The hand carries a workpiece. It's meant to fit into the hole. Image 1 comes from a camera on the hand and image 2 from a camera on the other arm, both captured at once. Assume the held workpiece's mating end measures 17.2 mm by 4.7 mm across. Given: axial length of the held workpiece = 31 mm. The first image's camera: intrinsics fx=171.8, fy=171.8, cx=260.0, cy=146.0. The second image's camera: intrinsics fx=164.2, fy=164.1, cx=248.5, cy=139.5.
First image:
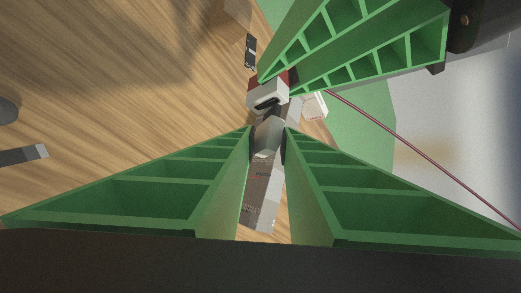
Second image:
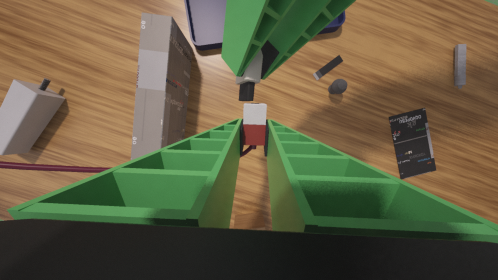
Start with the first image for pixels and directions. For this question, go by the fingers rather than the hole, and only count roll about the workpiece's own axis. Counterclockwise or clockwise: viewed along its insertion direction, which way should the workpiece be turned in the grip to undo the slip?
It should be turned counterclockwise in the grip.
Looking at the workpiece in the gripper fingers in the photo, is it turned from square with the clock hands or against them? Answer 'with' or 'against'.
with
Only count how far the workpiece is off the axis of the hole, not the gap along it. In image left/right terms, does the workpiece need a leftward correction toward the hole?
Yes
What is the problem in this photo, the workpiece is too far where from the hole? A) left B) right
B
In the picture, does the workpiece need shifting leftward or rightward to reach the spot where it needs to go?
It needs shifting leftward.
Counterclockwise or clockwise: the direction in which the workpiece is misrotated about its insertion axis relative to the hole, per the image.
counterclockwise
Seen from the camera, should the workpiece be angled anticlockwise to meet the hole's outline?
No
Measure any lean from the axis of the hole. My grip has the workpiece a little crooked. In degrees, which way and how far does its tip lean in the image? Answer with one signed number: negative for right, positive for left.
-5.1°
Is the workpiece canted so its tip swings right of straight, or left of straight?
Right
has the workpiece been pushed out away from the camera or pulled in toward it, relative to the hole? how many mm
pushed out away from the camera, 4.5 mm
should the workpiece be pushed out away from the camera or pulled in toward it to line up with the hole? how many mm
pulled in toward the camera, 4.5 mm
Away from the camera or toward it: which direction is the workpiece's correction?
Toward the camera.
